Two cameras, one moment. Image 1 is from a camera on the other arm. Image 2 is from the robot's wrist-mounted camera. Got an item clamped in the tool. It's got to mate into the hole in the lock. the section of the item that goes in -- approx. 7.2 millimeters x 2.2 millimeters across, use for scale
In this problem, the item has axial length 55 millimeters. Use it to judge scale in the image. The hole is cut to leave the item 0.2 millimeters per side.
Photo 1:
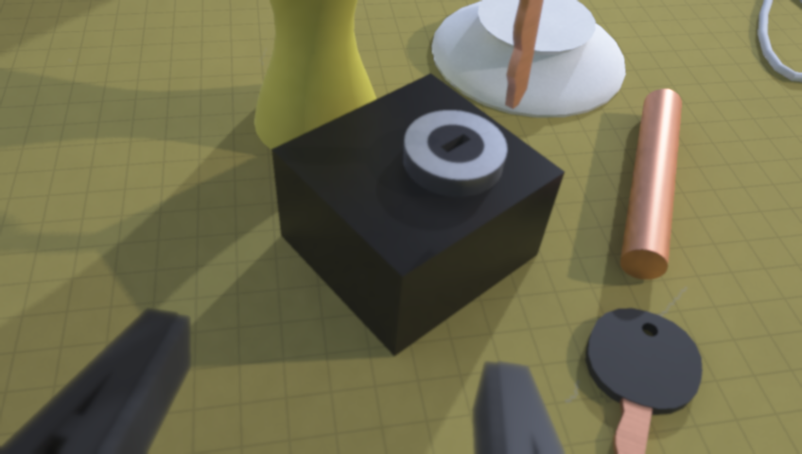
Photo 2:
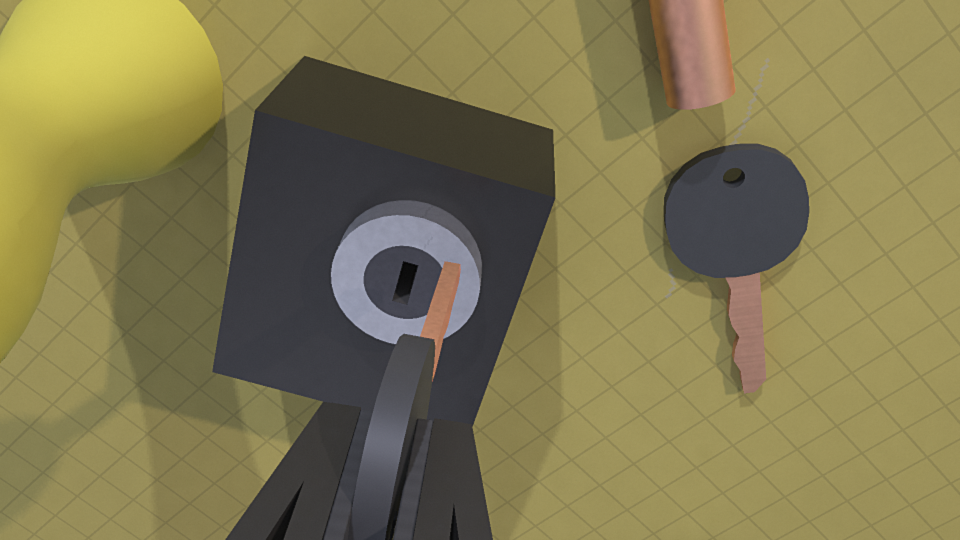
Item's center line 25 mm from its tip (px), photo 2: [421, 375]
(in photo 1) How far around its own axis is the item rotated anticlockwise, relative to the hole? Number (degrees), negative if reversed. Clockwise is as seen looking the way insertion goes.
8
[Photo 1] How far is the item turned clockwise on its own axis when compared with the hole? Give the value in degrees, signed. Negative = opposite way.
-8
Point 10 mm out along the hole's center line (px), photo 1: [461, 108]
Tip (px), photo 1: [511, 105]
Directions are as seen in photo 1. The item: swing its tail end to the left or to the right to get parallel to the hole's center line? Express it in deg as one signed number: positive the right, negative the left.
2
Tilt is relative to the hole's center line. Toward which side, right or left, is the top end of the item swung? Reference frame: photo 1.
left
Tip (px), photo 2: [452, 275]
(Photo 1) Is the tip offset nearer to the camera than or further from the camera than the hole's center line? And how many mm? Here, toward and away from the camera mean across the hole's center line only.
3.8 mm further
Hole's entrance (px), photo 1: [455, 143]
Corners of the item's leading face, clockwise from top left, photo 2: [445, 267], [460, 269], [458, 283], [443, 280]
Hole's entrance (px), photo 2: [405, 283]
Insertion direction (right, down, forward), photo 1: [-0.06, 0.66, 0.75]
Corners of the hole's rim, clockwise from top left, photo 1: [440, 146], [463, 133], [471, 139], [447, 152]
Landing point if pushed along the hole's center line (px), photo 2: [458, 241]
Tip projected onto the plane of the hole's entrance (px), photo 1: [503, 140]
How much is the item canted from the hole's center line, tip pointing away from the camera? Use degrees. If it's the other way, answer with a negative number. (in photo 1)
-2
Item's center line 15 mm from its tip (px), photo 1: [522, 44]
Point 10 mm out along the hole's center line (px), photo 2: [395, 316]
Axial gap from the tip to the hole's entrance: 10.4 mm
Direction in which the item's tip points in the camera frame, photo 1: [-0.02, 0.69, 0.72]
